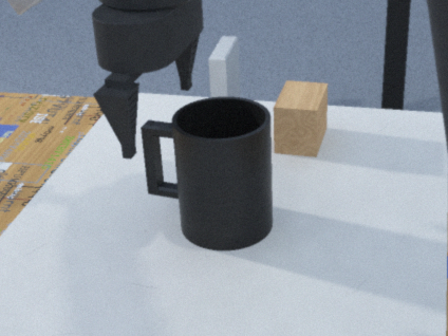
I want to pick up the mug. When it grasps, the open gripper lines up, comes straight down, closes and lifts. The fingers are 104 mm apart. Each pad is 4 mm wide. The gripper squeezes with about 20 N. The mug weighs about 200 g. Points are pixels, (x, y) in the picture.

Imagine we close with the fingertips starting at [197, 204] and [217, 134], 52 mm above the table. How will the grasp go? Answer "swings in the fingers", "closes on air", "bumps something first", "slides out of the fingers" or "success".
success
